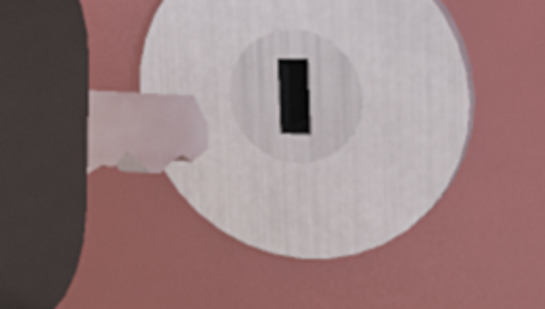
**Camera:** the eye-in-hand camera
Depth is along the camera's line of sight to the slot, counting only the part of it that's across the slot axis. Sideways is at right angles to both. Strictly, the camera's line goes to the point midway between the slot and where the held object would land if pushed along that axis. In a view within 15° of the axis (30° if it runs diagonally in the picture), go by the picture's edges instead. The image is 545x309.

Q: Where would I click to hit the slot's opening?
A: (294, 96)
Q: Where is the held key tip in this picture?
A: (194, 136)
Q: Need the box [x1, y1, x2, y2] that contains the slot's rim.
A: [277, 58, 311, 135]
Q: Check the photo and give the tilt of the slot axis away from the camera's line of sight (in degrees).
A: 23
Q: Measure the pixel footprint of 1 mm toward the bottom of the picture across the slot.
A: 11.0
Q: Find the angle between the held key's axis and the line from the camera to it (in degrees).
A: 24
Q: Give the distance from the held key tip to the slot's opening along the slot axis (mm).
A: 22.7
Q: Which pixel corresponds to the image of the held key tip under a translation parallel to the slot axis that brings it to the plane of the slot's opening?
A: (293, 83)
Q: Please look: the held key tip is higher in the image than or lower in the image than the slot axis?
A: higher
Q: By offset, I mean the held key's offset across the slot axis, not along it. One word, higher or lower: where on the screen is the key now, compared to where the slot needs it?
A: higher
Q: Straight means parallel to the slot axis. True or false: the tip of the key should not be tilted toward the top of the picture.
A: False
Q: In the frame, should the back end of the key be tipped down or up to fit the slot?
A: down
